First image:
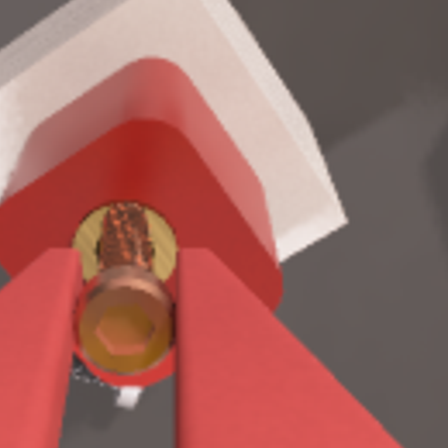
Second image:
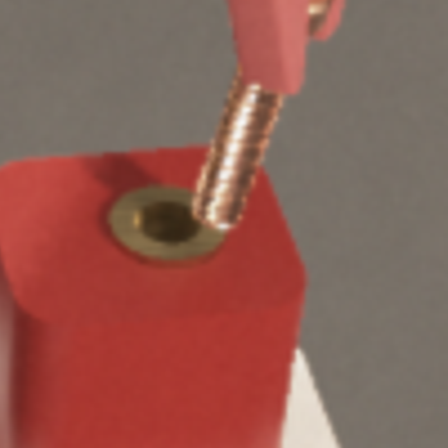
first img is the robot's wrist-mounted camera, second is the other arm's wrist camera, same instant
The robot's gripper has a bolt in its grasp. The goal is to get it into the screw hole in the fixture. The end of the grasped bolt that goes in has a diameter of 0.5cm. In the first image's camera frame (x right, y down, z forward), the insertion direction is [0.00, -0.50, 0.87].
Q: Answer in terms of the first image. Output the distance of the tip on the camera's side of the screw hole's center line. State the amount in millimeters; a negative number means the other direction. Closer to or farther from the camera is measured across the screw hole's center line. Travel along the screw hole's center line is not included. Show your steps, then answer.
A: The first image: tip at (125, 224), screw hole at (124, 251)
The second image: tip at (216, 211), screw hole at (168, 222)
Let g be the gap along the axis, d the offset away from the first image's camera, and s the offset to the right in the first image
s ≈ -0.3 mm
In the first image it looks -2.8 mm out along the axis: 0.45 g + 0.89 d = -2.8
In the second image it looks 1.5 mm out along the axis: 0.78 g + 0.26 d - 0.57 s = 1.5
Solving: g = 3.3 mm, d = -4.8 mm
Answer: +4.8

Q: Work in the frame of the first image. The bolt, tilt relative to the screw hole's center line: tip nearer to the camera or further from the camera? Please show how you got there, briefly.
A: If it were straight, the bolt would be seen about 25° from end-on
It's seen about 15° from end-on
Its back end leans 25 - 15 = 10° nearer to the camera, so its tip points further from the camera
Answer: Further
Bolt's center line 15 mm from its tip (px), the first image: (125, 268)
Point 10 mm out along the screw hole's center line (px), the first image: (119, 296)
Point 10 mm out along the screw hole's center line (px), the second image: (177, 140)
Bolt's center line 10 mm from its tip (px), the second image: (241, 138)
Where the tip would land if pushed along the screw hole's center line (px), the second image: (213, 238)
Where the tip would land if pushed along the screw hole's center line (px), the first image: (127, 211)

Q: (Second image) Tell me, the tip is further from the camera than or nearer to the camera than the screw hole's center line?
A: Nearer
